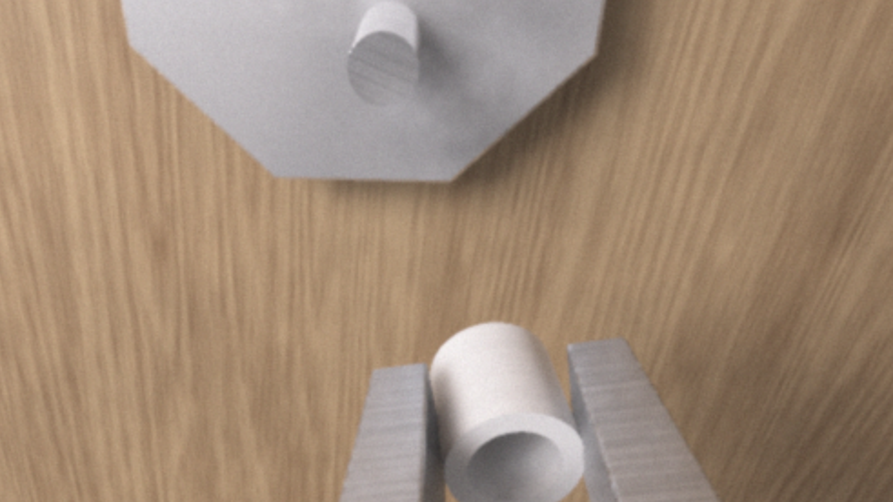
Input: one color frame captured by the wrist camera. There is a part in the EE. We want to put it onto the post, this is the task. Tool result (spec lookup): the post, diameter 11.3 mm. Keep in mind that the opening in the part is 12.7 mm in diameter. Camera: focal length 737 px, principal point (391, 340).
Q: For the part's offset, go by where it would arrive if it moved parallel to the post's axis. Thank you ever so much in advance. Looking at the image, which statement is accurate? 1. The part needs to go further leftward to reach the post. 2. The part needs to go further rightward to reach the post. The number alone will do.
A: 1
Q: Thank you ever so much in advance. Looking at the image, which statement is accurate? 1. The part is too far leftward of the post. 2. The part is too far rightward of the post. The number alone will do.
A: 2
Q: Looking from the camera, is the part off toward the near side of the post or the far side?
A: Far side
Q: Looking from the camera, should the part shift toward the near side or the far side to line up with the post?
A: Near side
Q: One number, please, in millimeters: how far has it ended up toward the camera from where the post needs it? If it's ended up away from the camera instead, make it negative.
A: -40.7 mm
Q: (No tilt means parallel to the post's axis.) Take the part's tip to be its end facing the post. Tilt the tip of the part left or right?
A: Right
